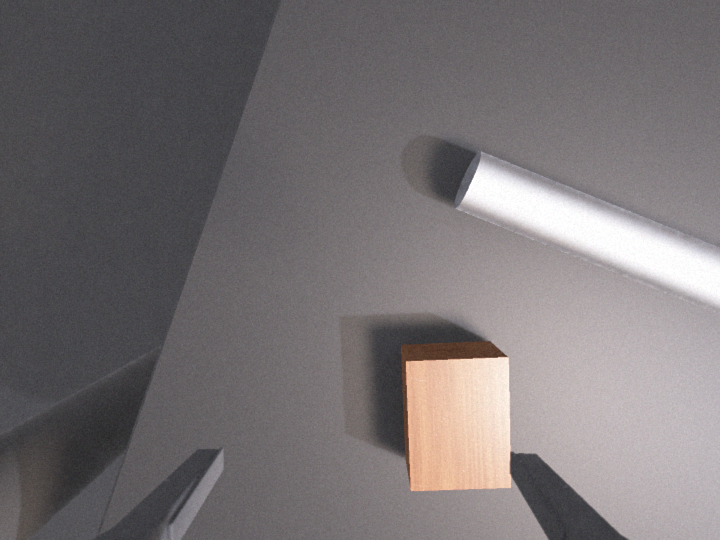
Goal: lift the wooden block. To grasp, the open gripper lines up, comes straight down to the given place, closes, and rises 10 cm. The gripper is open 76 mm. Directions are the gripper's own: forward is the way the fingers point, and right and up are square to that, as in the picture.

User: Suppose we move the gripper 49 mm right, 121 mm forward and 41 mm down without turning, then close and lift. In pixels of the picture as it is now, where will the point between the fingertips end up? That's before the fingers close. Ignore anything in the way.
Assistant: (456, 420)

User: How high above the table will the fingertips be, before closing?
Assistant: 18 mm

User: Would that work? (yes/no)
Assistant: yes
